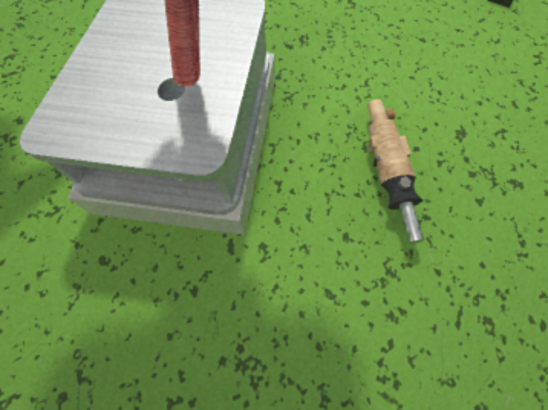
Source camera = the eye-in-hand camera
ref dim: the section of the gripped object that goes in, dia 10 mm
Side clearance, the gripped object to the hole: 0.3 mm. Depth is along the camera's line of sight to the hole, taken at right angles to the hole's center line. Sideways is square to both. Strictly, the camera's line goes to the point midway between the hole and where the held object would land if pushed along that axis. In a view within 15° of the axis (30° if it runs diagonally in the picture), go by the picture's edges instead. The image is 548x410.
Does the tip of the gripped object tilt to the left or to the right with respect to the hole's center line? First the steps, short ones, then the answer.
Tip at (186, 76)
30 mm back along its center line: (183, 24)
If it were straight, that would be at (166, 21)
The difference has a component of 14.6 px to the right
At about 3.33 px/mm, that's 14.6 / 3.33 = 4.4 mm
Its top leans asin(4.4 / 30) = 8° that way, so its tip points to the left
Final answer: Left
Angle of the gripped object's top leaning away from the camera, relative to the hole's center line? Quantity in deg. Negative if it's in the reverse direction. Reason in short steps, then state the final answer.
Tip at (186, 76)
30 mm back along its center line: (183, 24)
If it were straight, that would be at (166, 21)
The difference has a component of 7.3 px nearer to the camera
At about 2.3 px/mm, that's 7.3 / 2.3 = 3.2 mm
Its top leans asin(3.2 / 30) = 6° that way, so its tip points further from the camera
Final answer: -6
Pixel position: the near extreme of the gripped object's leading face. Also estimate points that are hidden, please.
(190, 86)
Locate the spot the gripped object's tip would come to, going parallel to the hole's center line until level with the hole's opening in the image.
(190, 85)
